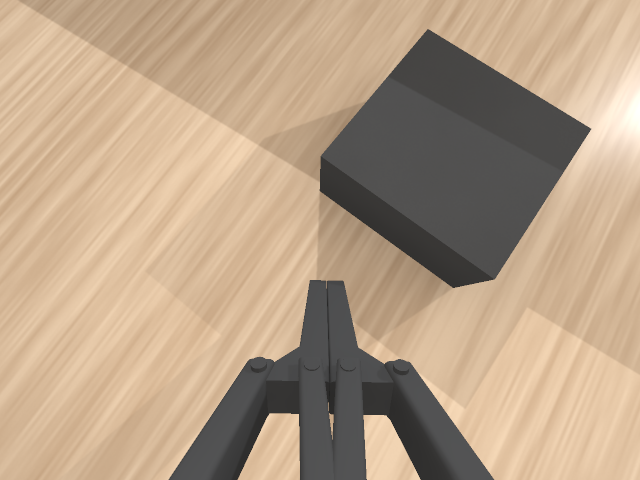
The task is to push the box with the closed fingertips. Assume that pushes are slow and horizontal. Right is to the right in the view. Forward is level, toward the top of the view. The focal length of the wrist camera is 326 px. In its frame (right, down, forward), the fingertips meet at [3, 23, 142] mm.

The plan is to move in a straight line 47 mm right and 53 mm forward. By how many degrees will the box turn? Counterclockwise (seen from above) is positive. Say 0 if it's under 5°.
0

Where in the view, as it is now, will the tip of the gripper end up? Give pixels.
[424, 180]

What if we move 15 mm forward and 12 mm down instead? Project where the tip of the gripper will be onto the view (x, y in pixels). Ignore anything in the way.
[325, 264]
